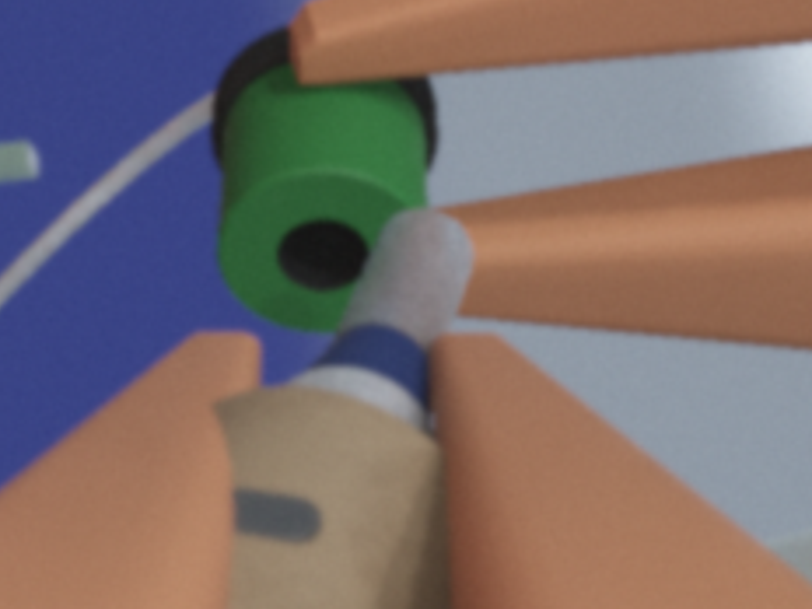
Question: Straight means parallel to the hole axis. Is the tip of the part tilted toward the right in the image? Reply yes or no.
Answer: yes
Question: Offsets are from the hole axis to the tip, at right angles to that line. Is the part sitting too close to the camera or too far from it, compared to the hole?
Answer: Too close
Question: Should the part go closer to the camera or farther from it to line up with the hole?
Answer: Farther
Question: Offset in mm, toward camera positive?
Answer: 7.7 mm
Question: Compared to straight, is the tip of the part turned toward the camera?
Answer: No
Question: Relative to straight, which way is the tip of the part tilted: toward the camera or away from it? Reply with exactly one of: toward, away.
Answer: away
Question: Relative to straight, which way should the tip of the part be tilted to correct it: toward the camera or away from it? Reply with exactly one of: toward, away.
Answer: toward
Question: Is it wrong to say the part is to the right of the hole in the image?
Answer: No
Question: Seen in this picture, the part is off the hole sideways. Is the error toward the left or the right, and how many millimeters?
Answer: Toward the right, 9.5 mm
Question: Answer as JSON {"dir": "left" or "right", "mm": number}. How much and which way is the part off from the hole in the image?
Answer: {"dir": "right", "mm": 9.5}
